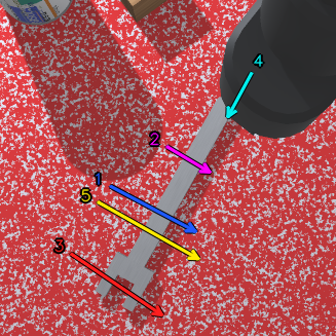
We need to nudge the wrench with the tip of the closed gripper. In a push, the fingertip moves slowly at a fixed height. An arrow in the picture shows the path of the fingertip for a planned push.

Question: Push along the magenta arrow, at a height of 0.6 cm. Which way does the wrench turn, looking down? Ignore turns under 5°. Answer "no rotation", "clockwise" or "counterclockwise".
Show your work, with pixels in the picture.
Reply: The push goes from (167, 146) to (209, 172).
In the picture, it goes mostly right.
The center of mass is at (165, 209).
The push's line passes above the center of mass.
Pushing right, above the center of mass, turns it clockwise.
Answer: clockwise
